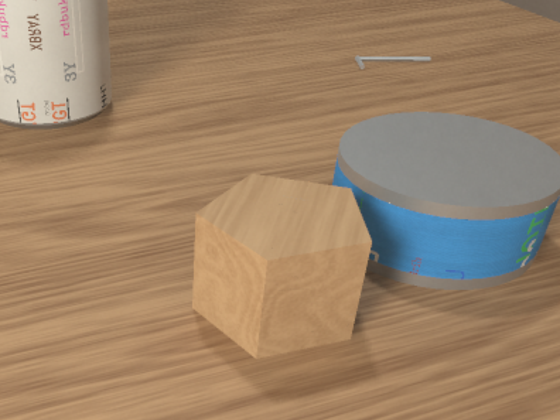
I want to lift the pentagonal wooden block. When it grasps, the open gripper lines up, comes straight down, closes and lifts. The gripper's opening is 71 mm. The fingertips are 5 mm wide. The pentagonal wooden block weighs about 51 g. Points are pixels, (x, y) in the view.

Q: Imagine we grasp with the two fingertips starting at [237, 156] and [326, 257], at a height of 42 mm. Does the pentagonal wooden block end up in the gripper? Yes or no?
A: No
